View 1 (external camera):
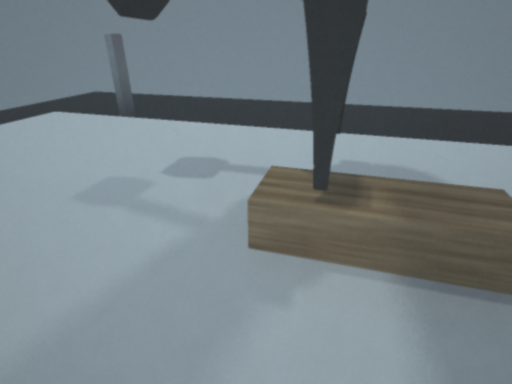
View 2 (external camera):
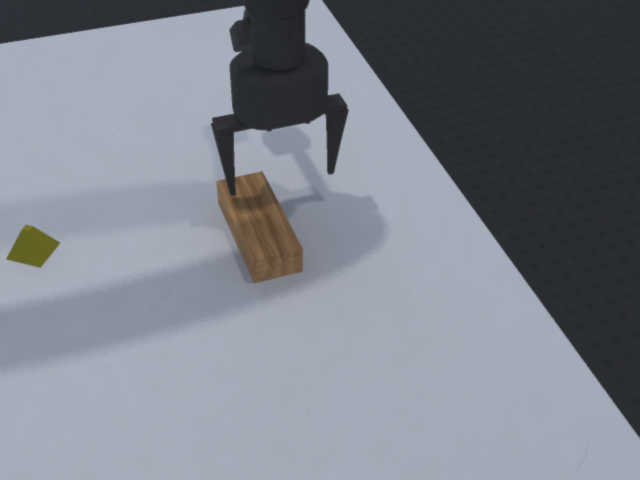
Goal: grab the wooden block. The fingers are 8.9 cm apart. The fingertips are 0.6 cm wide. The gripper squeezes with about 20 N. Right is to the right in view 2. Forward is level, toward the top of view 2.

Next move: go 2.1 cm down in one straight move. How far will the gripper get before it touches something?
About 0.7 cm
